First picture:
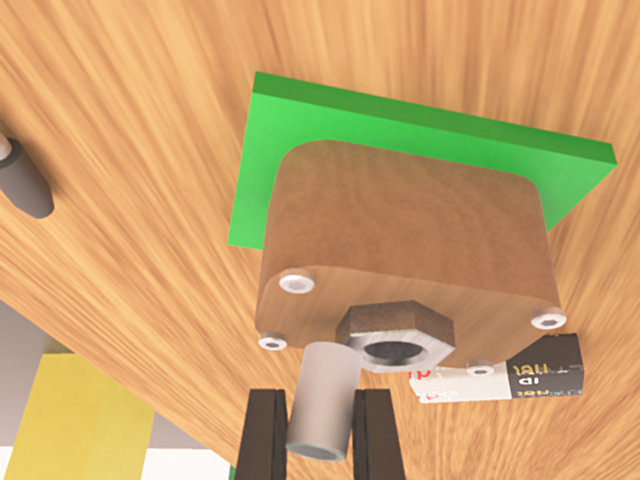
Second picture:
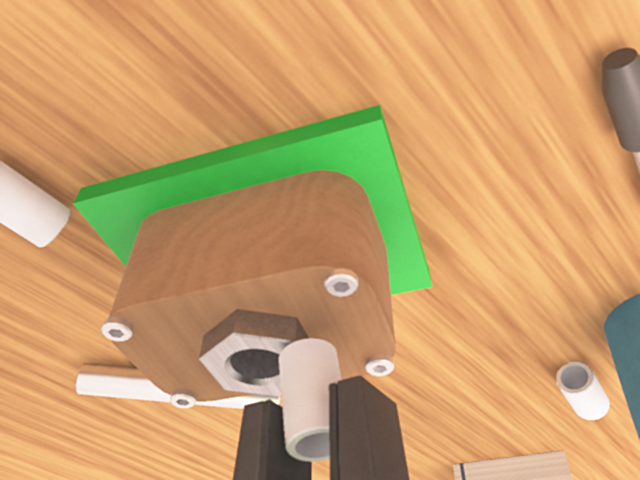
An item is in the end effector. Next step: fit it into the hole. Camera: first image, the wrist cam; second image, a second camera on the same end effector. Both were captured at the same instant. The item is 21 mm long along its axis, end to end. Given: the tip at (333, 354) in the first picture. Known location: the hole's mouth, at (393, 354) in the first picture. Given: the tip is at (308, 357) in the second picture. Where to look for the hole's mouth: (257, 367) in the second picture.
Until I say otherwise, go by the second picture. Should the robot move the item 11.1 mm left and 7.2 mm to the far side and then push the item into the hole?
Not yet. Tilt the item's rear end 7 degrees left and 4 degrees to the far side, pivoting on its tip. Then make that move, and slide it straight in.
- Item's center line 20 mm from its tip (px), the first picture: (315, 447)
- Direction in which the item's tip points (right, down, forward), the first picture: [0.19, -0.82, 0.54]
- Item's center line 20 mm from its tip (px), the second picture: (318, 440)
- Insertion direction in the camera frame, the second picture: [0.02, -0.70, 0.71]
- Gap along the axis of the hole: 1.1 mm
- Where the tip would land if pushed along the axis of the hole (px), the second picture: (308, 353)
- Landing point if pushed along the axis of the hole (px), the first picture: (333, 350)
